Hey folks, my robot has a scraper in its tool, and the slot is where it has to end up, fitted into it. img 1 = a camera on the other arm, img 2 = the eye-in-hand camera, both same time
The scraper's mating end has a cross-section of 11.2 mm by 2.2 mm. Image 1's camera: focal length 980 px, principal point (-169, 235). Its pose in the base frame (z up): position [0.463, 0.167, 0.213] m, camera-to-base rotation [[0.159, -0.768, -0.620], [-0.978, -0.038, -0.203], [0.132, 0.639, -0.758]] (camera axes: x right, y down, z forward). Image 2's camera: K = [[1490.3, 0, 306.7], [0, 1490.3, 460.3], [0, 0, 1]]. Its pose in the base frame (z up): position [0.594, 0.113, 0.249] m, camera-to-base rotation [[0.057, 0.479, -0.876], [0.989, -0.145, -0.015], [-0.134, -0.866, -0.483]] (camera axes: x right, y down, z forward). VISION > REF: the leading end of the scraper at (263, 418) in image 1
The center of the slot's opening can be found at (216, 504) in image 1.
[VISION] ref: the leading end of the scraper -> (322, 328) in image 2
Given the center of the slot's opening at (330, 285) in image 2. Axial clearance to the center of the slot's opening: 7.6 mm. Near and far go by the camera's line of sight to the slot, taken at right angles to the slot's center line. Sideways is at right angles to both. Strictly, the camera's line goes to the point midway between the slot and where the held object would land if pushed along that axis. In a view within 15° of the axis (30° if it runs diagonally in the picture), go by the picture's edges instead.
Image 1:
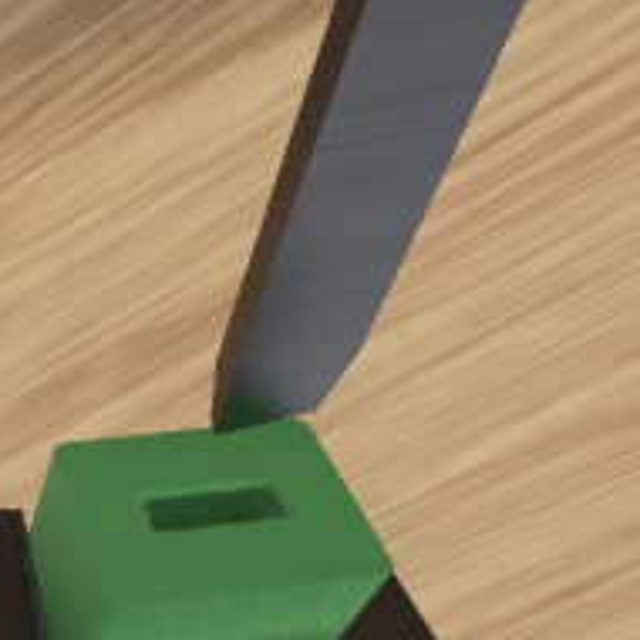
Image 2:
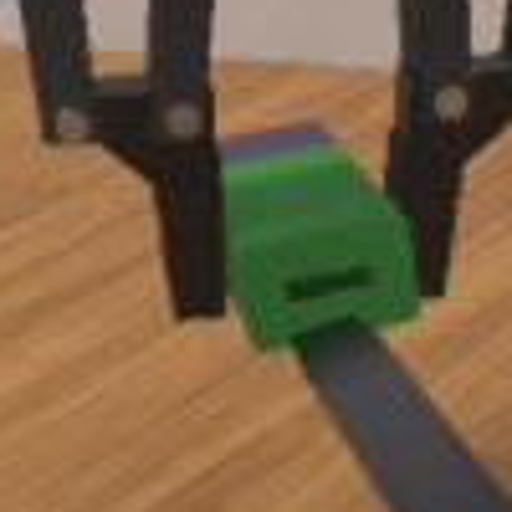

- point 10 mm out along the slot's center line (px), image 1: (252, 434)
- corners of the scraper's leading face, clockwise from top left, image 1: (209, 424), (308, 401), (316, 411), (216, 435)
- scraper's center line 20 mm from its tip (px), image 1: (336, 236)
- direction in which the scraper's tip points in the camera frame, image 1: [0.03, 0.76, 0.65]
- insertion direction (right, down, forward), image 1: [-0.03, 0.74, 0.67]
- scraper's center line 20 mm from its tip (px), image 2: (363, 385)
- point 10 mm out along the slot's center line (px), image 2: (345, 309)
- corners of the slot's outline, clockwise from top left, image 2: (287, 284), (370, 266), (373, 287), (290, 304)
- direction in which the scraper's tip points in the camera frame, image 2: [-0.25, -0.44, 0.87]
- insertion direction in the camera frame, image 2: [-0.19, -0.42, 0.89]
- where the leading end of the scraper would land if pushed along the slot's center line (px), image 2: (311, 310)
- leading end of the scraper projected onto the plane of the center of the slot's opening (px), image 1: (235, 471)

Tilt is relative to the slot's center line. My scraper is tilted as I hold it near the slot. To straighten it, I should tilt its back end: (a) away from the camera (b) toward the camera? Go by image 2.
b

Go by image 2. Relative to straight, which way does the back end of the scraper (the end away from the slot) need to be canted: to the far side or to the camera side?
Camera side

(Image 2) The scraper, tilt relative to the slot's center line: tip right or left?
left

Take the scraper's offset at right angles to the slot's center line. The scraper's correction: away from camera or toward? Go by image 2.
Toward the camera.

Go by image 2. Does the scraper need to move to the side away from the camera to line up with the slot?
No

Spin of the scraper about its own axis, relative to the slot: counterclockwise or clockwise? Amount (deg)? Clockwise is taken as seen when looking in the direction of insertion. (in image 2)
6° counterclockwise
